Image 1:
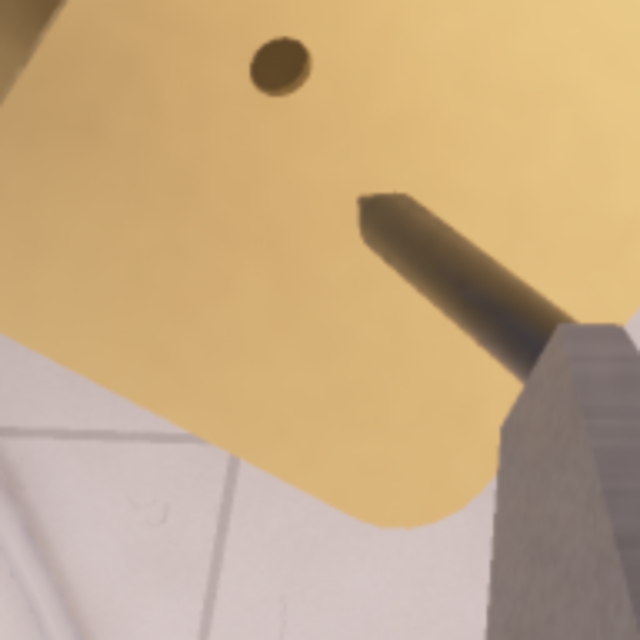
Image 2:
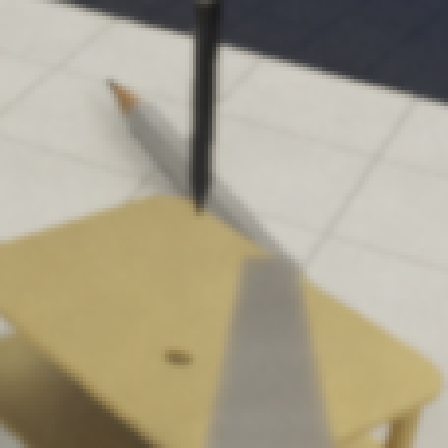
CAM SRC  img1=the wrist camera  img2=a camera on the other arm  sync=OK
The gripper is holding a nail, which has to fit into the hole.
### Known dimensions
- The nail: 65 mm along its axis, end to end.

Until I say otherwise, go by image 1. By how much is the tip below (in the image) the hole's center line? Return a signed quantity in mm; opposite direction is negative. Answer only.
0.1
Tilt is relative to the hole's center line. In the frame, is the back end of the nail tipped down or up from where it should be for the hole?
up
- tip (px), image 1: (361, 199)
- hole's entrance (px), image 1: (280, 67)
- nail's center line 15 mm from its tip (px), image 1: (441, 264)
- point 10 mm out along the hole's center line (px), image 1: (313, 107)
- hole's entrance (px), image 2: (177, 357)
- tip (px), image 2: (199, 215)
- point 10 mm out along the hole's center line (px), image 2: (185, 309)
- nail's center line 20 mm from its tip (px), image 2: (204, 99)
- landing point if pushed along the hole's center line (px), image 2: (174, 362)
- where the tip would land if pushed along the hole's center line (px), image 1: (259, 67)
